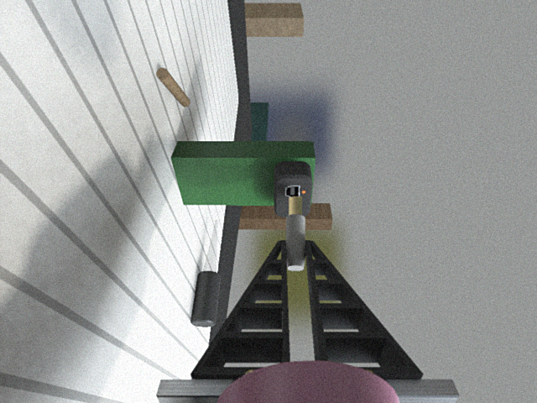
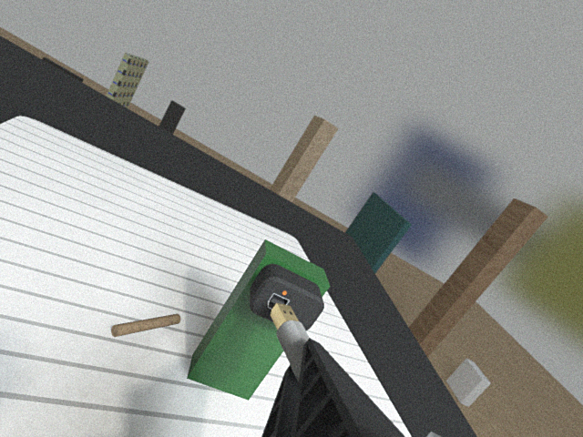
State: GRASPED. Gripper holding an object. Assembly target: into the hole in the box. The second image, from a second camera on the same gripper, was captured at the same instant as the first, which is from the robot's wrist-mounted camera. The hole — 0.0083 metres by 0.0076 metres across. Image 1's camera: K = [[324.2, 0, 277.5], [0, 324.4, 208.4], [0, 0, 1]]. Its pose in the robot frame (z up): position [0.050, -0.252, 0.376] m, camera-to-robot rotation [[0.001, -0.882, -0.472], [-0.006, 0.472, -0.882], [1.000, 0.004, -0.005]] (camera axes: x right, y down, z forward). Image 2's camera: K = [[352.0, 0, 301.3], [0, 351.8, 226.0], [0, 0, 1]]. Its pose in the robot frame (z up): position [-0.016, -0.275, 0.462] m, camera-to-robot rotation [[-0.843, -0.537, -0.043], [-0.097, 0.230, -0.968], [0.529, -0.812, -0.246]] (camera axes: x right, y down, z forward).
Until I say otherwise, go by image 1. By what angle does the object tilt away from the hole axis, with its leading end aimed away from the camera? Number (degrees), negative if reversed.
-20
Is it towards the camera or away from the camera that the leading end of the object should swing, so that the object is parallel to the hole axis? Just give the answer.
away
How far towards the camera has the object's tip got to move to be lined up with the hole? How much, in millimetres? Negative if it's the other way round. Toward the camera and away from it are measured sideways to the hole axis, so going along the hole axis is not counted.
0
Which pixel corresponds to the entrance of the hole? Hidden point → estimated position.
[292, 191]
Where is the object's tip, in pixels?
[295, 199]
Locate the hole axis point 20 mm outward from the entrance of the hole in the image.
[293, 214]
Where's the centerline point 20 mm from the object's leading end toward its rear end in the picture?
[295, 231]
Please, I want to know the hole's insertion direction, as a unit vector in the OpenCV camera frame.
[0.01, -0.68, 0.73]
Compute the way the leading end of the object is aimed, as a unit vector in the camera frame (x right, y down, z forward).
[0.02, -0.90, 0.44]
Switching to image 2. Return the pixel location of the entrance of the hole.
[277, 303]
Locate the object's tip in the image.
[279, 309]
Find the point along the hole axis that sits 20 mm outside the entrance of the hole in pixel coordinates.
[280, 329]
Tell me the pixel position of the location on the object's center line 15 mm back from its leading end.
[291, 334]
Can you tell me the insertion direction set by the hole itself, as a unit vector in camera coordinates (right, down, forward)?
[-0.12, -0.36, 0.92]
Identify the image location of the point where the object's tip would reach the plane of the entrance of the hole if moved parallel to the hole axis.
[278, 300]
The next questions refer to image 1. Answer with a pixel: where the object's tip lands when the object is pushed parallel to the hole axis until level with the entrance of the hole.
[294, 191]
